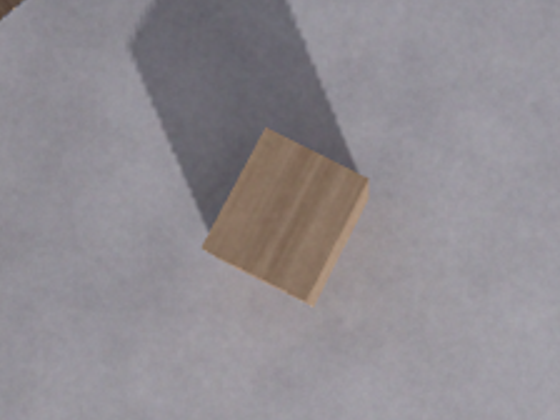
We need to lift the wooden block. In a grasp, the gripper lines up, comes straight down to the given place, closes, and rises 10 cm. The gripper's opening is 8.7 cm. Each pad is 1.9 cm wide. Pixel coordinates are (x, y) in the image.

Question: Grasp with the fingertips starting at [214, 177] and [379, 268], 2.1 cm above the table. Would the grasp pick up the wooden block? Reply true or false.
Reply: true
